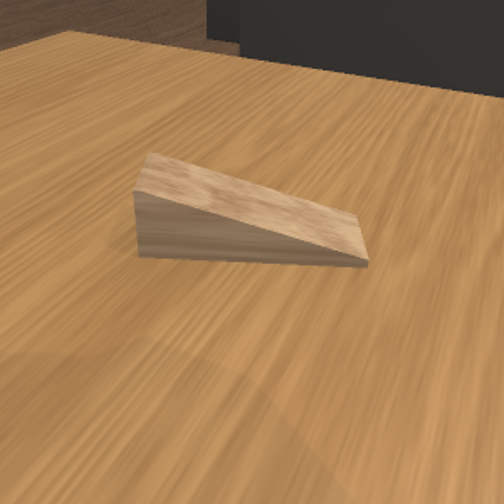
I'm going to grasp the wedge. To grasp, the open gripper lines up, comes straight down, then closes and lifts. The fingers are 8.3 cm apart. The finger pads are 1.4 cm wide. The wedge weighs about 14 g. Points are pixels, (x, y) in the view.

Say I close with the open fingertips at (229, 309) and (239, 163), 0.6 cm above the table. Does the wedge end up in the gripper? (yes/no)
yes
